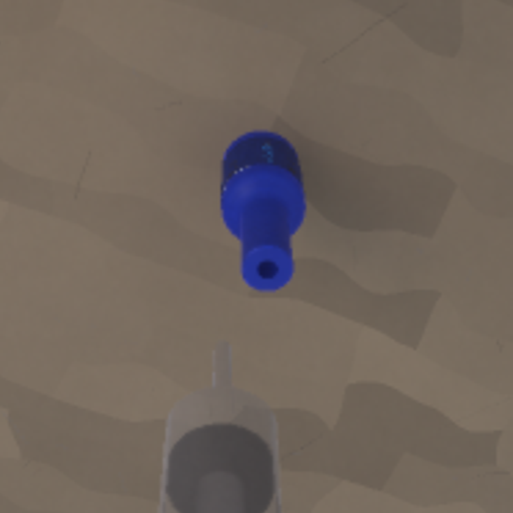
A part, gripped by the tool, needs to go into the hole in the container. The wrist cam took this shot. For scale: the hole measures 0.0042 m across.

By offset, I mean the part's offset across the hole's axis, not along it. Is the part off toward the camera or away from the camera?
away from the camera
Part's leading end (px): (222, 347)
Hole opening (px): (267, 269)
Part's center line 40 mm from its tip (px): (220, 496)
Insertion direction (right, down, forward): [0.02, -0.48, 0.88]
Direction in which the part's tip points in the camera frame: [0.02, -0.48, 0.88]
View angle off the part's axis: 34.2°
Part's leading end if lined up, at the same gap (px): (271, 327)
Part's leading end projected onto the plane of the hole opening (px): (223, 289)
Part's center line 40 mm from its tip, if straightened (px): (220, 496)
